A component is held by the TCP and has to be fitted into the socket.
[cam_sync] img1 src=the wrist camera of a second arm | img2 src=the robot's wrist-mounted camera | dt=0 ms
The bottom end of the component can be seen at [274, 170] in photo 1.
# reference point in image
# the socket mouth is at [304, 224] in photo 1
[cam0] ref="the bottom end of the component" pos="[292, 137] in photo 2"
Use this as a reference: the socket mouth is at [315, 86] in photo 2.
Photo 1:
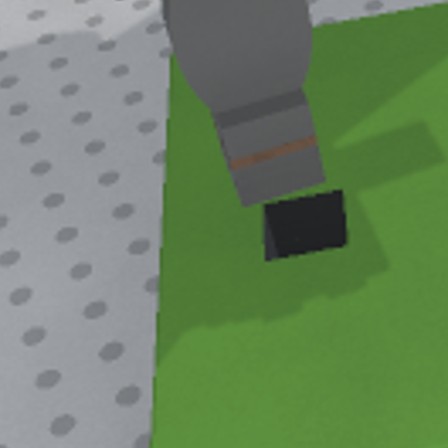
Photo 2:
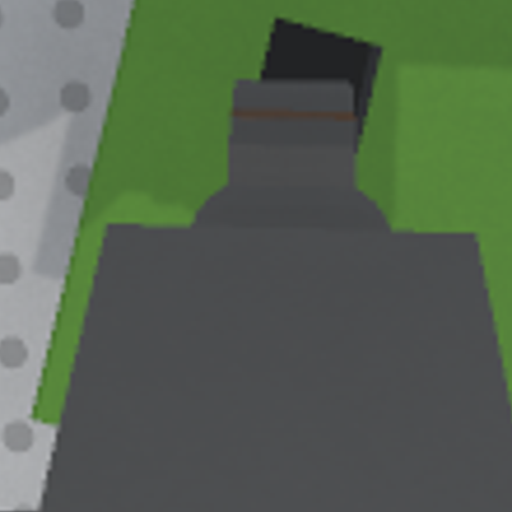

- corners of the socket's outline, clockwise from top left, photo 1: [262, 204], [343, 188], [348, 245], [264, 261]
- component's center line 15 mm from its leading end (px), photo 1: [251, 79]
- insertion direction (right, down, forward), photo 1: [0.12, 0.77, 0.63]
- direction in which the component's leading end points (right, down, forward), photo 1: [0.09, 0.78, 0.61]
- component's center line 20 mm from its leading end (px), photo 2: [290, 256]
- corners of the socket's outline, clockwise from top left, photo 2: [274, 17], [383, 46], [356, 155], [248, 125]
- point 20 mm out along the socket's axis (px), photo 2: [309, 190]
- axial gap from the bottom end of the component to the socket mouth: 0.0107 m
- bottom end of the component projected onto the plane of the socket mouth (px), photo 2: [297, 85]
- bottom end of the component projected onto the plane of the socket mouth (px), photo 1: [291, 229]
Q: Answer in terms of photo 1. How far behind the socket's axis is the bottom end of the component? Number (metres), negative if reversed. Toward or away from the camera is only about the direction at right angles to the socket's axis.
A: -0.0002
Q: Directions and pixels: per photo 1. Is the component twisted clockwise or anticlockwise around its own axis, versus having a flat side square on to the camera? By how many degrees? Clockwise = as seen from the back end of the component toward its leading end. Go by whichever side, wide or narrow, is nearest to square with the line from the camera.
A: 5.6 degrees anticlockwise
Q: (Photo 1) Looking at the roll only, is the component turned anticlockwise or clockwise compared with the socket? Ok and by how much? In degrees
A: 13.0 degrees anticlockwise
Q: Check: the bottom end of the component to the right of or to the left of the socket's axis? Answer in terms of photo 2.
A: left
